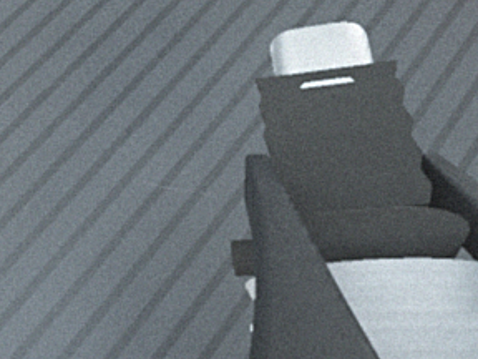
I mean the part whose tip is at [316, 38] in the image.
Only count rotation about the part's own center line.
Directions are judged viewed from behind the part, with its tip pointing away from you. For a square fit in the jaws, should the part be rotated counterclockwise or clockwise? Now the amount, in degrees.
clockwise, 18 deg
